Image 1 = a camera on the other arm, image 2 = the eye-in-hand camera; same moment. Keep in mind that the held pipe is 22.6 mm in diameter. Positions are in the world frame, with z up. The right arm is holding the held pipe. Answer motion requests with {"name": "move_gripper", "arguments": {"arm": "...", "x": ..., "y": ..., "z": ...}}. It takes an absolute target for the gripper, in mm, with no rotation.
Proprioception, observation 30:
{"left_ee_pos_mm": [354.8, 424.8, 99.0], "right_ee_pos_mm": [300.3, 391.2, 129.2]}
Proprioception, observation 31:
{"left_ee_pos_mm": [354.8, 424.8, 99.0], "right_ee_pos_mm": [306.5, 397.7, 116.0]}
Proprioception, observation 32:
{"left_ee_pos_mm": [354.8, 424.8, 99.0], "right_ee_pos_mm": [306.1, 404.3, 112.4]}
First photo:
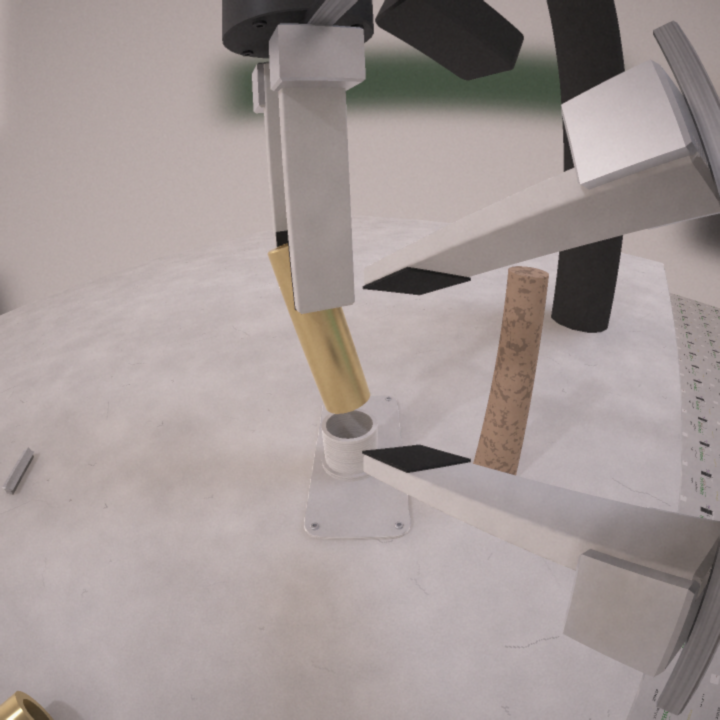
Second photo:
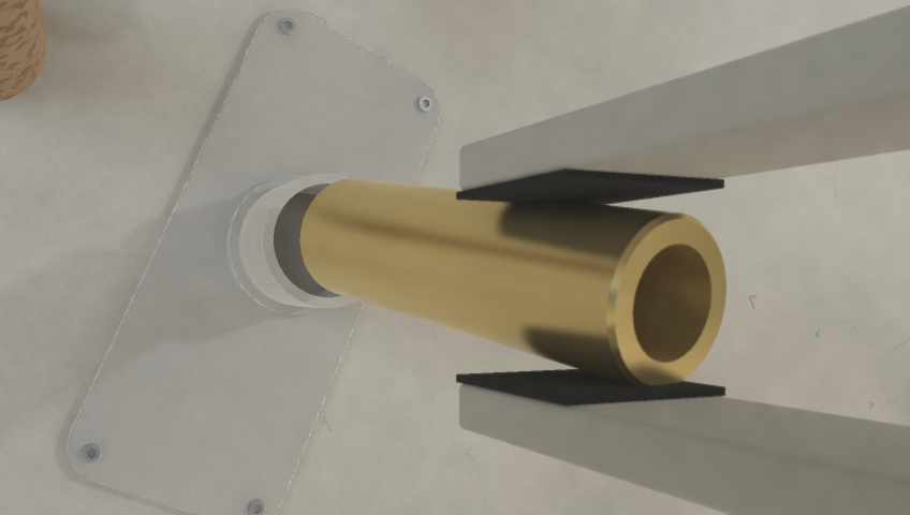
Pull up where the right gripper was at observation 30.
[300.3, 391.2, 129.2]
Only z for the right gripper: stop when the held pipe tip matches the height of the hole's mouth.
{"name": "move_gripper", "arguments": {"arm": "right", "x": 306.1, "y": 404.3, "z": 98.0}}
